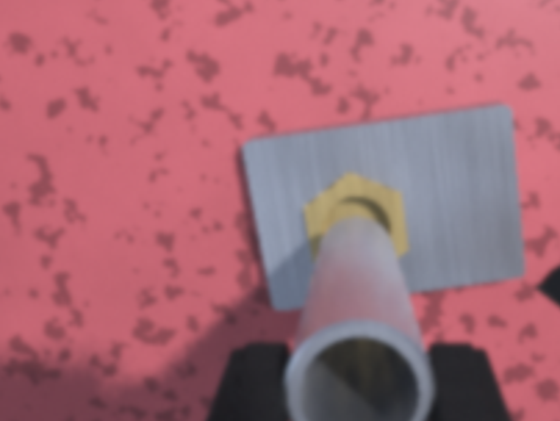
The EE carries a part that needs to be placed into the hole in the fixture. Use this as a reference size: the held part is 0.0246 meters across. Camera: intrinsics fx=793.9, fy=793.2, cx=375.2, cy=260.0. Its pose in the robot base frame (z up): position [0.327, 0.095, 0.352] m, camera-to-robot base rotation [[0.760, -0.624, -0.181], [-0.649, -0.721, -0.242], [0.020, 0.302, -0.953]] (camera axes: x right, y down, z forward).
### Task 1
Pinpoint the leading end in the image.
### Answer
[356, 253]

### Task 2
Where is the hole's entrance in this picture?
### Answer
[356, 229]

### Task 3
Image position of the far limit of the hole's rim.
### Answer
[356, 262]

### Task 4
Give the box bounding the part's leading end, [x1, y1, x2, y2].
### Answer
[319, 216, 393, 289]

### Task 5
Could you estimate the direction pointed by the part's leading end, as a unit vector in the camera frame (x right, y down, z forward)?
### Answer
[-0.03, -0.18, 0.98]

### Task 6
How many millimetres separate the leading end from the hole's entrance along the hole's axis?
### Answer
Can't tell exactly from this far: about 14 to 44 mm. A closer look would help.

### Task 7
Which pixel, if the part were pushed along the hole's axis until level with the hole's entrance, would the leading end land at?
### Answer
[356, 229]

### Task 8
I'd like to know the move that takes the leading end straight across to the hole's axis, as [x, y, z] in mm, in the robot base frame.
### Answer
[0.0, 0.0, 0.0]

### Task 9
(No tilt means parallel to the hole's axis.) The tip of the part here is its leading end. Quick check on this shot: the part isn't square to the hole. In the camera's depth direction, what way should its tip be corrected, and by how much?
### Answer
Toward the camera, 7°

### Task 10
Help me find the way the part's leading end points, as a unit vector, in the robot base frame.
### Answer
[-0.09, -0.09, -0.99]

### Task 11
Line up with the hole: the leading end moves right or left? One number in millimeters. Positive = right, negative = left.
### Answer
0

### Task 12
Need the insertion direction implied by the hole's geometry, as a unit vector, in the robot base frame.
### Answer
[0.00, 0.00, -1.00]
